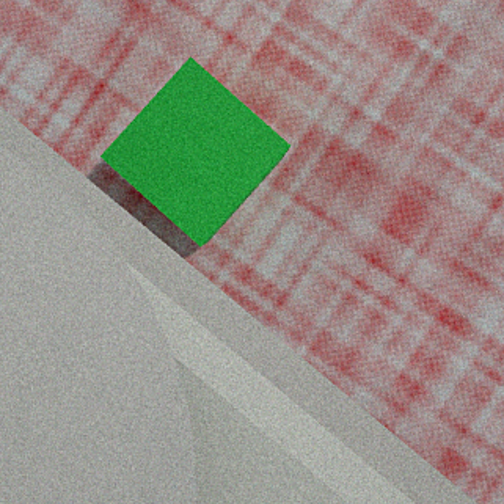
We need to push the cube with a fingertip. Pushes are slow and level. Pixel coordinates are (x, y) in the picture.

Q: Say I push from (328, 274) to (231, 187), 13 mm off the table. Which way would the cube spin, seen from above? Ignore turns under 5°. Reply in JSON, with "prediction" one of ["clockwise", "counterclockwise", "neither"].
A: {"prediction": "neither"}
